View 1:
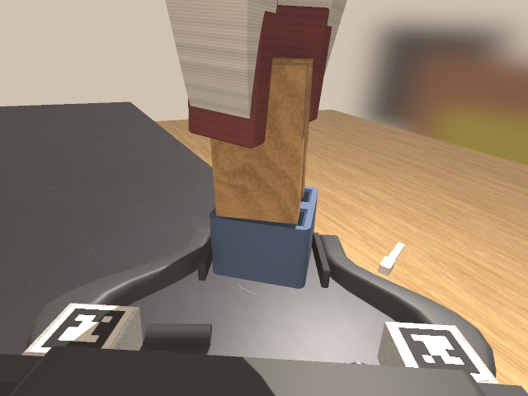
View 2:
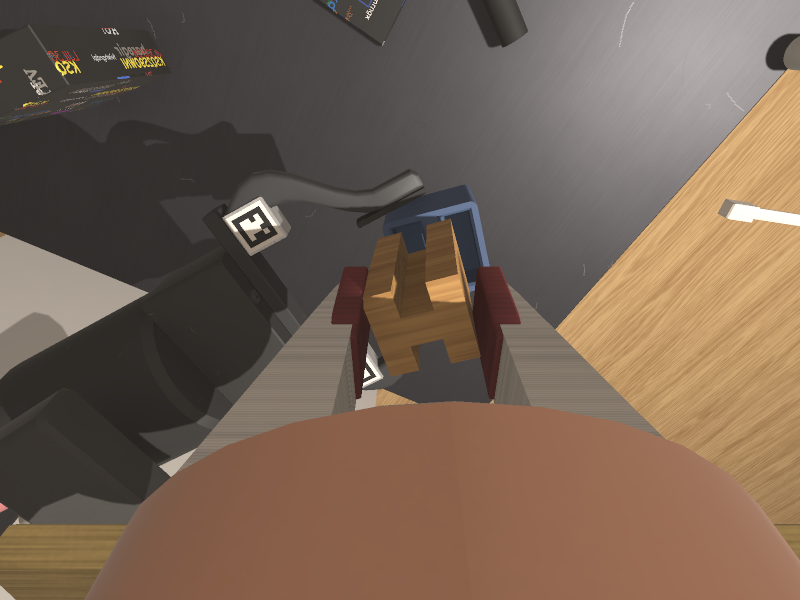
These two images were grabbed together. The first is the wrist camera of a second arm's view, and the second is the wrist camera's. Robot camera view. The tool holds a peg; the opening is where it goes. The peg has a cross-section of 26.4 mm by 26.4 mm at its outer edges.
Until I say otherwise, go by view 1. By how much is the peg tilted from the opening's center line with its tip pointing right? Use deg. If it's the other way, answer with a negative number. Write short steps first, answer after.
Tip at [264, 201]
20 mm back along its center line: [264, 146]
If it were straight, that would be at [265, 146]
The difference has a component of 1.2 px left
At about 3.07 px/mm, that's 1.2 / 3.07 = 0.4 mm
Its back end leans asin(0.4 / 20) = 1° that way, so its tip points right
Final answer: 1

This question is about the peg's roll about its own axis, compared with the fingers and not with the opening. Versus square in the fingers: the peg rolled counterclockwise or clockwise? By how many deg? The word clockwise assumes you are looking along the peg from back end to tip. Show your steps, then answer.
Across its tip, its midline runs from [228, 197] to [301, 204]
Square in the fingers, that would run from [232, 193] to [298, 209]
So it's rolled about 17° counterclockwise
Final answer: Counterclockwise, 17°

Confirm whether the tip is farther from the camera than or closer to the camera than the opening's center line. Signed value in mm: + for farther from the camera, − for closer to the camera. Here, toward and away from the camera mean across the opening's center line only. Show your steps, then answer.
View 1: tip at [264, 201], opening at [268, 200]
View 2: tip at [424, 262], opening at [439, 256]
Let g be the gap along the axis, d the offset away from view 1's camera, and s the offset to the right in view 1
s ≈ -1.5 mm
In view 1 it looks -0.1 mm out along the axis: 0.9 g + 0.44 d = -0.1
In view 2 it looks -5.6 mm across the axis (right is positive): 0.94 d + 0.33 s = -5.6
Solving: g = 2.5 mm, d = -5.4 mm
Final answer: -5.4

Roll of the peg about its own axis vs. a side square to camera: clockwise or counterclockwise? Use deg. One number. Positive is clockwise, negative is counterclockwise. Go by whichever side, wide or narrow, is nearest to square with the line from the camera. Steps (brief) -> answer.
Across its tip, its midline runs from [228, 197] to [301, 204]
Square to the camera, that would run from [226, 201] to [301, 201]
So it's rolled about 11° clockwise
Final answer: 11

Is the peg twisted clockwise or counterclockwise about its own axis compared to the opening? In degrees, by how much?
Counterclockwise, 2°

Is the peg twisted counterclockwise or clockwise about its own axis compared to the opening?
Counterclockwise
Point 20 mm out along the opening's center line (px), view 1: [269, 148]
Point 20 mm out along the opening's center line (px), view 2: [441, 280]
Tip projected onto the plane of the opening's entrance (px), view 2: [424, 259]
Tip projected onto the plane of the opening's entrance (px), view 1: [263, 207]

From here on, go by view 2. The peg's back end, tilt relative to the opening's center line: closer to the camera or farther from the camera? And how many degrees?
Closer, 1°

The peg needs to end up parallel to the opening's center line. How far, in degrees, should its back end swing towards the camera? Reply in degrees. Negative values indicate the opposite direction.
-1
